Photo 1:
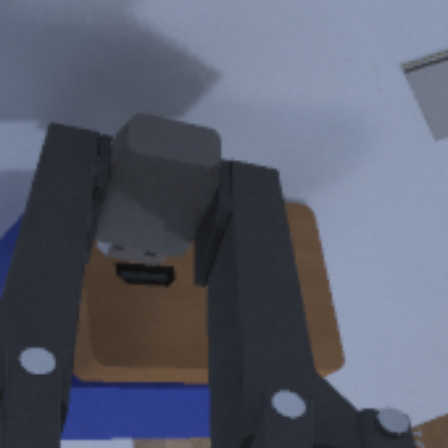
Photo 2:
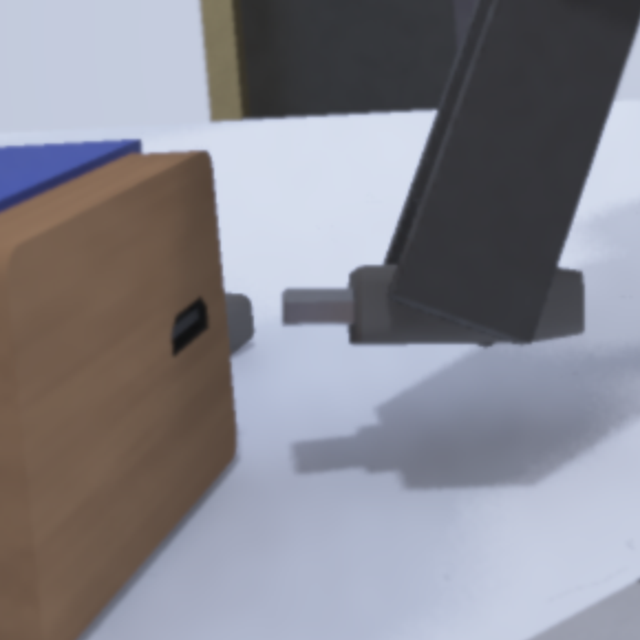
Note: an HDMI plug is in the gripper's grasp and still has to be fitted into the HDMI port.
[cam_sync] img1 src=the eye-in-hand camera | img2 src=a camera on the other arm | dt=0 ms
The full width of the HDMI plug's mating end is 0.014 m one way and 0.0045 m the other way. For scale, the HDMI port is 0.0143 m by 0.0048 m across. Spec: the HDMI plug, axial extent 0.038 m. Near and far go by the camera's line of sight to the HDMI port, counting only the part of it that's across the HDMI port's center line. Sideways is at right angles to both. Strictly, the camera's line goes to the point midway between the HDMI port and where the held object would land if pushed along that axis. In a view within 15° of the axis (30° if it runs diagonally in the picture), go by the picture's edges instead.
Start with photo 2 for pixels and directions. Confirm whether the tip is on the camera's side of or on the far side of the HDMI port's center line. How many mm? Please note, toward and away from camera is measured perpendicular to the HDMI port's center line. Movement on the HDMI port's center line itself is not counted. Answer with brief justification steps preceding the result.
Photo 2: tip at [282, 307], HDMI port at [189, 324]
Photo 1: tip at [131, 251], HDMI port at [146, 274]
Let g be the gap along the axis, d the offset away from photo 2's camera, and s the offset downward in photo 2
s ≈ -1.6 mm
In photo 2 it looks 11.8 mm out along the axis: 0.95 g + 0.33 d = 11.8
In photo 1 it looks -5.3 mm across the axis (down is positive): -0.76 d - 0.65 s = -5.3
Solving: g = 9.5 mm, d = 8.3 mm
So: Far side, 8.3 mm
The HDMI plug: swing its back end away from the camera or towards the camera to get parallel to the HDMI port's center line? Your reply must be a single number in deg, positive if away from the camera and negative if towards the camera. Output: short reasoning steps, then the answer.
If it were straight, the HDMI plug would be seen about 74° from end-on
It's seen about 91° from end-on
Its back end leans 91 - 74 = 17° away from the camera, so its tip points towards the camera
So: -17
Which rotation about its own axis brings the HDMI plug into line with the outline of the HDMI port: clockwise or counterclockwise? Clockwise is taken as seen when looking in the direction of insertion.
Counterclockwise
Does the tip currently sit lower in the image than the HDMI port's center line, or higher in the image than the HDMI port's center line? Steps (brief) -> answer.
Tip at [282, 307], HDMI port at [189, 324]
Gap along the axis ≈ 9.6 mm
Pushed straight in, it lands at [211, 310]
Its miss has a component of 12.7 px up in the image
Scale that way ≈ 7.95 px/mm
Offset = 12.7 / 7.95 = 1.6 mm
So: Higher
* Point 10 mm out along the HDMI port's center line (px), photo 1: [170, 256]
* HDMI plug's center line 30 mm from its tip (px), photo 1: [164, 167]
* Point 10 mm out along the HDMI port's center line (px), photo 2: [267, 321]
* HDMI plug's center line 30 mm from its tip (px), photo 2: [511, 304]
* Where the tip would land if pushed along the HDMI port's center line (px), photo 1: [109, 269]
